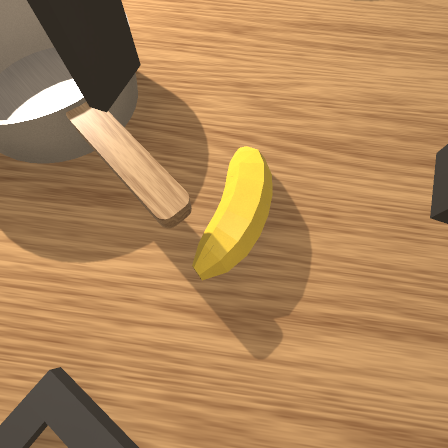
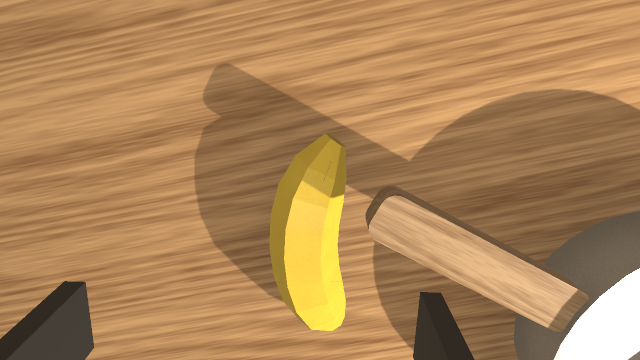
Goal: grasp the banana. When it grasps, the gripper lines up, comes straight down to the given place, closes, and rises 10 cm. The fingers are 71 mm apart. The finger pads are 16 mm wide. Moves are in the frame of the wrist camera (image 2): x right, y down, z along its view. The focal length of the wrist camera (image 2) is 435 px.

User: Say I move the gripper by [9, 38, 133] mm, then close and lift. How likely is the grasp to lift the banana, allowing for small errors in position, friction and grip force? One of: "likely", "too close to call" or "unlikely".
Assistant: too close to call
